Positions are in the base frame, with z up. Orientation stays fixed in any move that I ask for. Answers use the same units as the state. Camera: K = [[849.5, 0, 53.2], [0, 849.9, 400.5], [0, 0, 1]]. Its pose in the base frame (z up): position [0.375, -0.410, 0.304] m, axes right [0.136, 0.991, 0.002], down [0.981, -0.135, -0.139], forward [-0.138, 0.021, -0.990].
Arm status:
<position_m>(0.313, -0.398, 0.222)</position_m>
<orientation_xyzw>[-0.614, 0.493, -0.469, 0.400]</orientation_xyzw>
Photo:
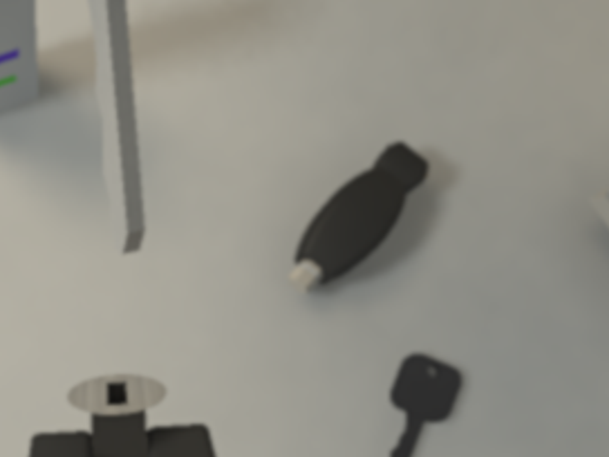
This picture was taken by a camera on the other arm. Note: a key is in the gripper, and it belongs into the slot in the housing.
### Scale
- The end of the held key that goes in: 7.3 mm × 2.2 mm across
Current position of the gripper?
(0.313, -0.398, 0.222)

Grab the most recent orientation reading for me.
[-0.614, 0.493, -0.469, 0.400]

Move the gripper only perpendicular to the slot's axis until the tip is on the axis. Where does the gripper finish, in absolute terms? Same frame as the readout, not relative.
(0.311, -0.400, 0.219)
